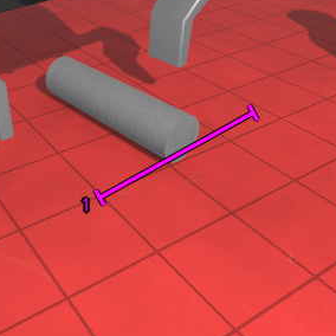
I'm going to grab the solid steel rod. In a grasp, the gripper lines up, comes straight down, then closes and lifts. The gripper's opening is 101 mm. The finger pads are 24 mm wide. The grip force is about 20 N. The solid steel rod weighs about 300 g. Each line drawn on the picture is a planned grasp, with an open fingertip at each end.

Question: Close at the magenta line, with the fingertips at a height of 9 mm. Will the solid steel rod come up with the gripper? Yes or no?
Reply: Yes
